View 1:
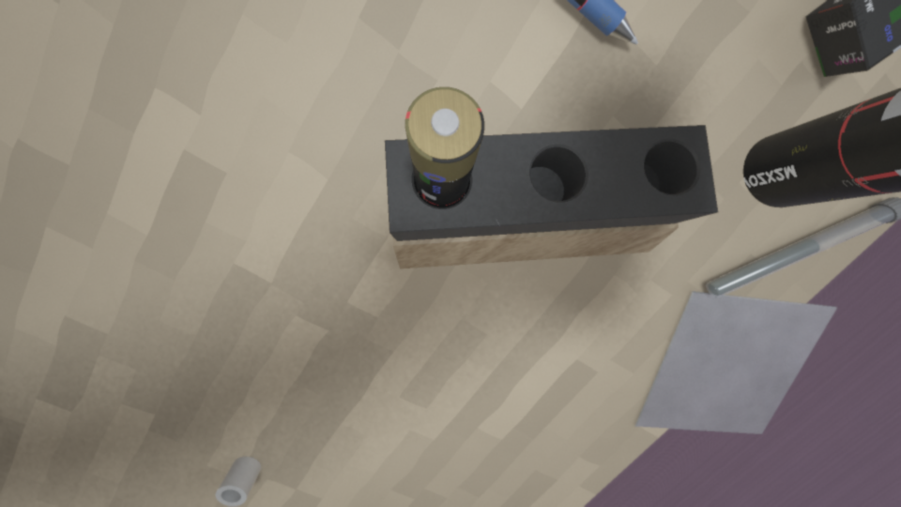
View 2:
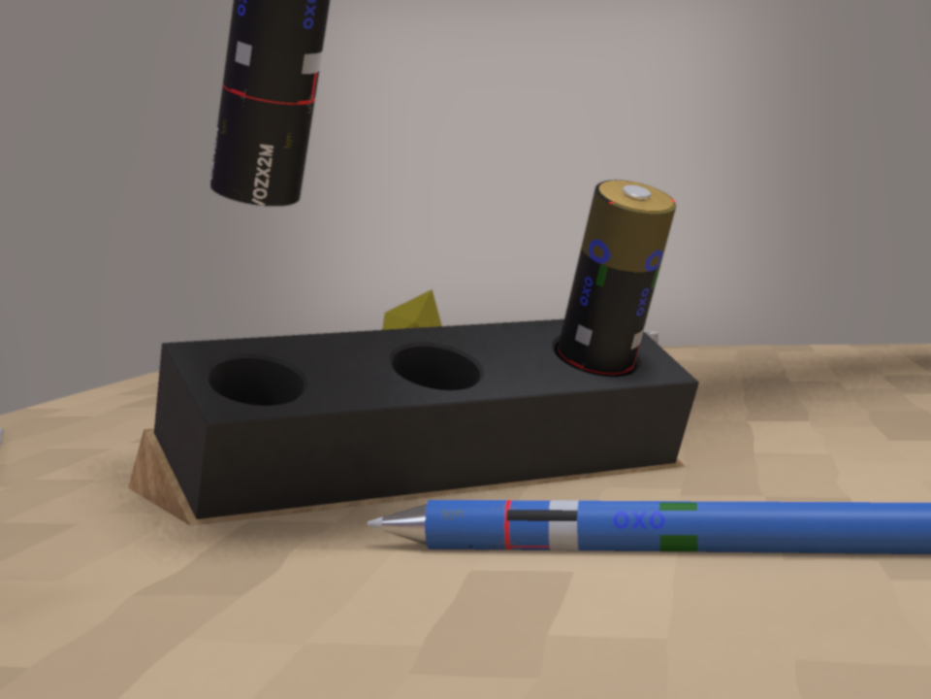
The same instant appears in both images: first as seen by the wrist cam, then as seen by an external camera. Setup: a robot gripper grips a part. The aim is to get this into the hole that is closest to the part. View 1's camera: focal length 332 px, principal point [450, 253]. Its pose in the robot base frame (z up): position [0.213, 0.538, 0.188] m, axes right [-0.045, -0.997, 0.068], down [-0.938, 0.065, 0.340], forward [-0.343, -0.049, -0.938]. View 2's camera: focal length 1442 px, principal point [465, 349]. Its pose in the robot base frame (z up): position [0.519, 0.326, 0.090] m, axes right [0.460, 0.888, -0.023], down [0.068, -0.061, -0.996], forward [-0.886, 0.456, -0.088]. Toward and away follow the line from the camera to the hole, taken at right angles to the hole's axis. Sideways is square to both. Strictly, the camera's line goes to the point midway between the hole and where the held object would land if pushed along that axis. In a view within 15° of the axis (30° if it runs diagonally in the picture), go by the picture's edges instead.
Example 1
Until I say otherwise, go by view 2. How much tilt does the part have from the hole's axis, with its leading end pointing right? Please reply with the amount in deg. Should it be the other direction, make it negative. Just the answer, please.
-1
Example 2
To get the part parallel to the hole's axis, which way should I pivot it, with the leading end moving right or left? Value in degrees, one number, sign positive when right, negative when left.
+1
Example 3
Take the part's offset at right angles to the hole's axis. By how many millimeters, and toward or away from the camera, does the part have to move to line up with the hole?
15 mm toward the camera.
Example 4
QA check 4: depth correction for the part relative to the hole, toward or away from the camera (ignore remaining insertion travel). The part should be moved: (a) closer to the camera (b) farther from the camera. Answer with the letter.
a
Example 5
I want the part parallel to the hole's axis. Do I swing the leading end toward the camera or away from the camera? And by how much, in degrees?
Away, 6 degrees
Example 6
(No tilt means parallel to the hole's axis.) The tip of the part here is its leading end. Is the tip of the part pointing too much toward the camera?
Yes
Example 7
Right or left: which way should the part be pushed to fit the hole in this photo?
It should be pushed to the right.
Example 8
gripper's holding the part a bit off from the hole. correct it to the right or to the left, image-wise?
to the right
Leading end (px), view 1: [778, 171]
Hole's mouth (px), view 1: [671, 166]
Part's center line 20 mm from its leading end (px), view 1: [865, 150]
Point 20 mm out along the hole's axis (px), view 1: [711, 146]
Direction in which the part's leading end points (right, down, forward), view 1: [0.01, -0.01, 1.00]
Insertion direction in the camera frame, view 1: [-0.04, 0.09, 0.99]
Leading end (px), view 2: [254, 193]
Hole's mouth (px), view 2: [256, 378]
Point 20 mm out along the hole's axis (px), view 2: [266, 303]
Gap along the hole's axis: 41 mm
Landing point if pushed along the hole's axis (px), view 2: [236, 345]
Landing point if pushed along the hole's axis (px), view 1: [676, 205]
